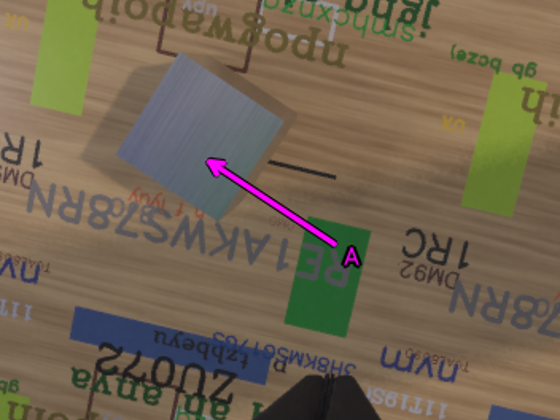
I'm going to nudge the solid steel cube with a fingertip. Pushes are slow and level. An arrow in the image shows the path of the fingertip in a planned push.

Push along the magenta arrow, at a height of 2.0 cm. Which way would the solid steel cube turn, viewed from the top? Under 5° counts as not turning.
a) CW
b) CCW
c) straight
a
